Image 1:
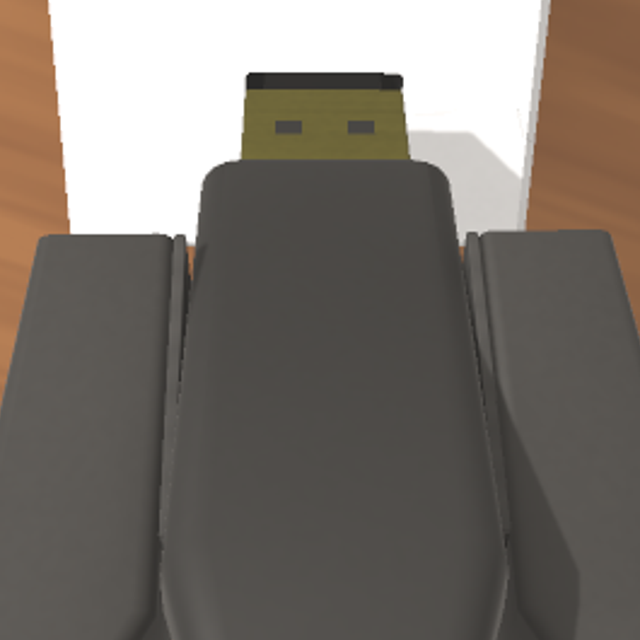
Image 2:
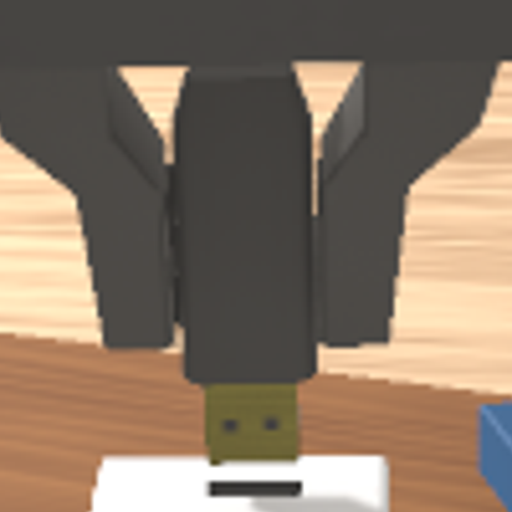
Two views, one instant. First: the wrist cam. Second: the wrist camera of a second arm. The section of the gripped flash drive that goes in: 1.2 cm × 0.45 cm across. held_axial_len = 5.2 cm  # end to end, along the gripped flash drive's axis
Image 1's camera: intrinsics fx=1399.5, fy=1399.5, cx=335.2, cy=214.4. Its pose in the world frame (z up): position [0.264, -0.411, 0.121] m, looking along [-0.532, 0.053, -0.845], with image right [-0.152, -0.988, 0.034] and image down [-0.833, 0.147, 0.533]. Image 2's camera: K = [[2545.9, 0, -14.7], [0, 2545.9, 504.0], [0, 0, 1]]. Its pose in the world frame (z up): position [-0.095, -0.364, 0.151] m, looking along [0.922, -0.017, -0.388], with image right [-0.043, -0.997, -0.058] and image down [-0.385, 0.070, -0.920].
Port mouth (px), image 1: (323, 100)
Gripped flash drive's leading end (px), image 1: (323, 113)
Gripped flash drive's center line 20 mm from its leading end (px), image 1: (327, 272)
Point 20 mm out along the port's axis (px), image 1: (331, 238)
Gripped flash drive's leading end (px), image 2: (253, 457)
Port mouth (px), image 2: (254, 488)
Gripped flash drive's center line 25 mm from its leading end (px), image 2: (246, 278)
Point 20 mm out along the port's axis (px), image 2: (251, 344)
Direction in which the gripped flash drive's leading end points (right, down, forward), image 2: [0.08, 0.90, 0.43]
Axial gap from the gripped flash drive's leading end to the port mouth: 4 mm
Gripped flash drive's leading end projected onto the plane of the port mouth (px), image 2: (253, 485)
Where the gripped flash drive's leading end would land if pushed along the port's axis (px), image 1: (322, 89)

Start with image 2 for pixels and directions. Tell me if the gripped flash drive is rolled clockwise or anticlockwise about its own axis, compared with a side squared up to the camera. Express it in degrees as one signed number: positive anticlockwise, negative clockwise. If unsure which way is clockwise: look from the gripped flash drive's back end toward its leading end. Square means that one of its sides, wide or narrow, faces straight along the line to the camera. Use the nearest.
-2

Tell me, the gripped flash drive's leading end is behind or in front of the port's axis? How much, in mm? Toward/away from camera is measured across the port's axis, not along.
1 mm behind

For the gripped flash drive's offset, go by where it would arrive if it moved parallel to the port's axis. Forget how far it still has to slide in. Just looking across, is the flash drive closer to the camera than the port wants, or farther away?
farther away

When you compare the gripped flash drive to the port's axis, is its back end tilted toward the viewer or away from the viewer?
Toward

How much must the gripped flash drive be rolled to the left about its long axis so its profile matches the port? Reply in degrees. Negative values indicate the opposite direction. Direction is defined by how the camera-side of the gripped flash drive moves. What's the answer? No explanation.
+1

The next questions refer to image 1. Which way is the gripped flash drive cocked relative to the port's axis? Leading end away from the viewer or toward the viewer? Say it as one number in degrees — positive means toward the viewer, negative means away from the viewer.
+3
